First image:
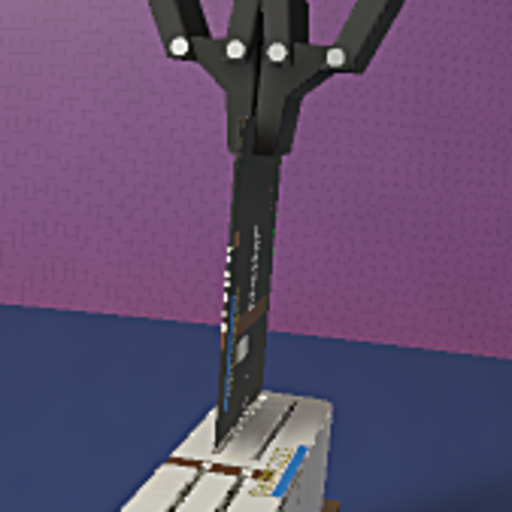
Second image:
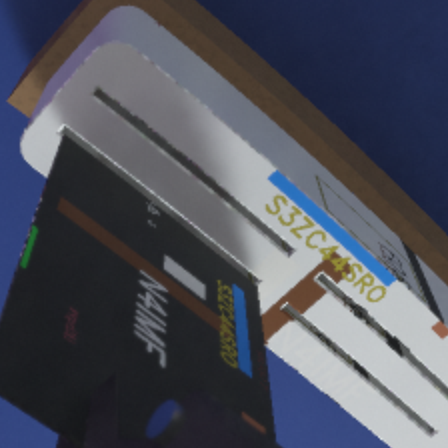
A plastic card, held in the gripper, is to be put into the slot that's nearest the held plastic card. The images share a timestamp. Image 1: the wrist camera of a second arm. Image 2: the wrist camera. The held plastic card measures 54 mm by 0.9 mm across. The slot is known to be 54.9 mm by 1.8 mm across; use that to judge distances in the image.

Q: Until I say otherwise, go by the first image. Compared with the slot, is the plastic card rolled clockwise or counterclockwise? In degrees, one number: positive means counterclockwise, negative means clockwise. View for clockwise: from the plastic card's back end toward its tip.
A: 0.0
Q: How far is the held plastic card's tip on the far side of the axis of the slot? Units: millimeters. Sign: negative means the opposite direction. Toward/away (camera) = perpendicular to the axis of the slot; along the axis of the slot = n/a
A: 0
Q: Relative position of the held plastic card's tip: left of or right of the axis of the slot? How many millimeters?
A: 0 mm
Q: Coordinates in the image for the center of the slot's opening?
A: (240, 422)
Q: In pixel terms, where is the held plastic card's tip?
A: (240, 417)
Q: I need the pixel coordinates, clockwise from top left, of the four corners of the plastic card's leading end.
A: (258, 393), (261, 393), (218, 446), (215, 445)
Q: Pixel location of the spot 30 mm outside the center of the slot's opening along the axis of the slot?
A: (248, 321)
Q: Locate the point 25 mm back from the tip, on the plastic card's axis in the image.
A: (246, 333)
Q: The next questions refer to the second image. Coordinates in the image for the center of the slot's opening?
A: (163, 208)
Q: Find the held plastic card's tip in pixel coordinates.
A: (164, 213)
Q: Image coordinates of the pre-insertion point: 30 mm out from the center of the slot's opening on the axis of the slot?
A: (159, 276)
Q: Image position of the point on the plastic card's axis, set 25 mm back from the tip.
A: (160, 269)
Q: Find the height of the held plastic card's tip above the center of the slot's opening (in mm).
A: 2
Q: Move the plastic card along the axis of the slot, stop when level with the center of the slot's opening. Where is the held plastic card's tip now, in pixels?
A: (164, 210)
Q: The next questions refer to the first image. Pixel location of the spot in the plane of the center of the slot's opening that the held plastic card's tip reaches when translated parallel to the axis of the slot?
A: (239, 422)
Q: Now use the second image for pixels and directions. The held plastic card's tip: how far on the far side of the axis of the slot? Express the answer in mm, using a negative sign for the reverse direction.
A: 0
